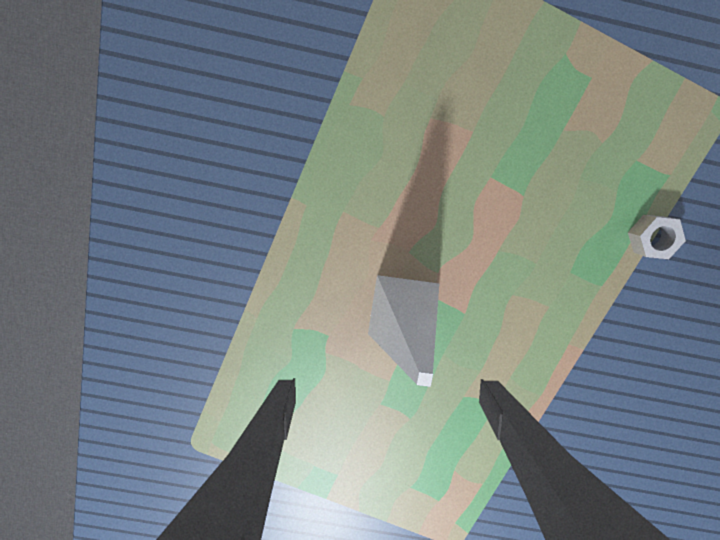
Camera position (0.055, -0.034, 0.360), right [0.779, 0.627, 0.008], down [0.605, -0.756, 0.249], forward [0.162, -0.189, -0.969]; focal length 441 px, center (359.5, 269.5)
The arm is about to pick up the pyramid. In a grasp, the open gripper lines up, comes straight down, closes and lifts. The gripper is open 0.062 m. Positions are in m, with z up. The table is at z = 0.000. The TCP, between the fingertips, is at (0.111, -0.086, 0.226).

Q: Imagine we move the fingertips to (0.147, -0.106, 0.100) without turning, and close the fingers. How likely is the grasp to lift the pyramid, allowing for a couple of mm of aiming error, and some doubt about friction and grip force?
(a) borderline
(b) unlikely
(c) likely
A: b

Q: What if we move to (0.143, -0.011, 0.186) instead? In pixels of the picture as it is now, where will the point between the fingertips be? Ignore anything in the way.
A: (561, 252)

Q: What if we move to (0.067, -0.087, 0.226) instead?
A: (281, 314)

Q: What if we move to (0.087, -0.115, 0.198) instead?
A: (291, 370)

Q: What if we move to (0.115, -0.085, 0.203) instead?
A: (394, 361)
